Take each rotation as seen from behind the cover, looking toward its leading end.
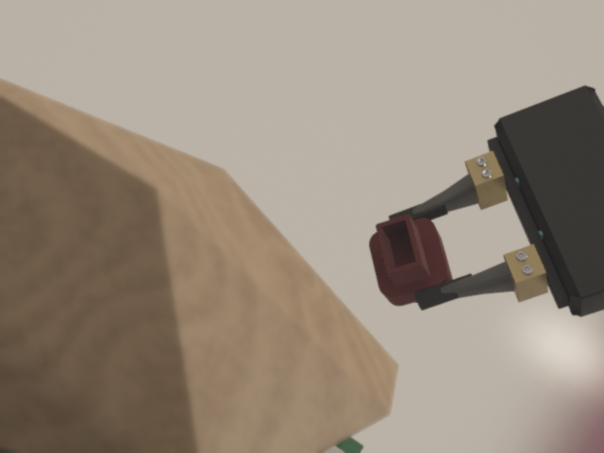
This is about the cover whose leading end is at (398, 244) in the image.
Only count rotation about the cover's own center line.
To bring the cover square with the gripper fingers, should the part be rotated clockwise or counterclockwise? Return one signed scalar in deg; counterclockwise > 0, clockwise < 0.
-4

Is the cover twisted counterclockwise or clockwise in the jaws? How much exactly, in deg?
Counterclockwise, 4°
